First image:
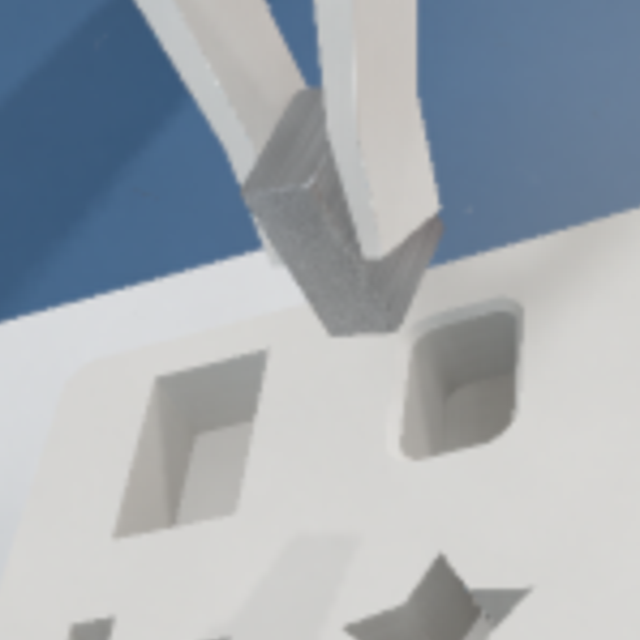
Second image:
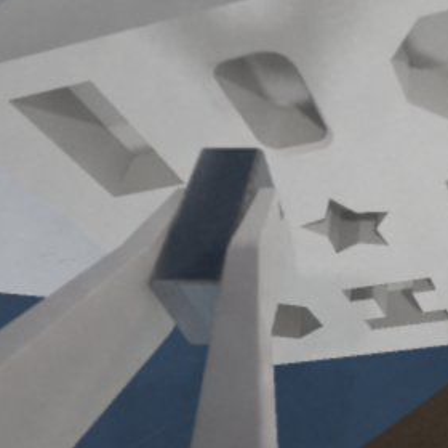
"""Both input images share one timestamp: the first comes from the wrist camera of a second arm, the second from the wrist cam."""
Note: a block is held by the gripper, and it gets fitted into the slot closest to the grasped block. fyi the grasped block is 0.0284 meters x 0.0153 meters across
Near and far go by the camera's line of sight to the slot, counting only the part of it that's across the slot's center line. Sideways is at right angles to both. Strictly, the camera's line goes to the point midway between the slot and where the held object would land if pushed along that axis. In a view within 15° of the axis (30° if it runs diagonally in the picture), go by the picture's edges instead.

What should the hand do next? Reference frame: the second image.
Turn the block 15 degrees anticlockwise, as seen from its rear end. Then guide it straight in.
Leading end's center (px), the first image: [388, 281]
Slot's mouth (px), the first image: [456, 376]
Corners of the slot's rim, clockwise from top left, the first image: [408, 327], [515, 298], [508, 430], [392, 459]
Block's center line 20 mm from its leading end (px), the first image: [341, 203]
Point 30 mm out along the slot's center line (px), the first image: [391, 267]
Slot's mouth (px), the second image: [272, 109]
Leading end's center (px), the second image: [245, 183]
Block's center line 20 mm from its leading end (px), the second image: [224, 250]
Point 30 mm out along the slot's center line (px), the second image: [248, 189]
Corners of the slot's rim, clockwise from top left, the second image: [203, 70], [280, 52], [332, 143], [264, 156]
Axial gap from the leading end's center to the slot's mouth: 2.73 cm
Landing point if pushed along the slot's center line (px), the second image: [266, 111]
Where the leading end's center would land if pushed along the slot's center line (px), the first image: [447, 380]
